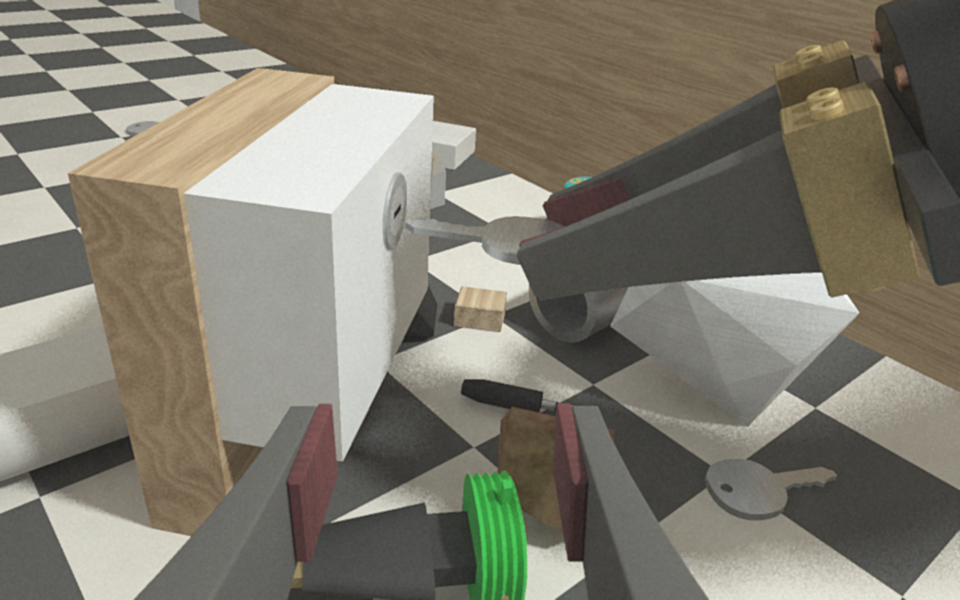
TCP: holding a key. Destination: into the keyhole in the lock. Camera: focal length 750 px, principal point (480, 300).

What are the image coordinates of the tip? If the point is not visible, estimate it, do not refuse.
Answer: (406, 223)
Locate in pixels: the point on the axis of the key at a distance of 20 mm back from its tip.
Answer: (477, 233)
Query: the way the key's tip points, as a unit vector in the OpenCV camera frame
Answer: [-0.98, -0.15, 0.12]
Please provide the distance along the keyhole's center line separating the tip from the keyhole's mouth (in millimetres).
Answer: 2.6 mm
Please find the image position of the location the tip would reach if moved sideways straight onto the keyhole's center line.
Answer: (406, 212)
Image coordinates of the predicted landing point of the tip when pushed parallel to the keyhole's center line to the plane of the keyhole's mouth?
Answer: (397, 222)
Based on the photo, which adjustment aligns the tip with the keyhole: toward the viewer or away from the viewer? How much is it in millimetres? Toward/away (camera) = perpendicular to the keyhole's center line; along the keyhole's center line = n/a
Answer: Toward, 1.6 mm
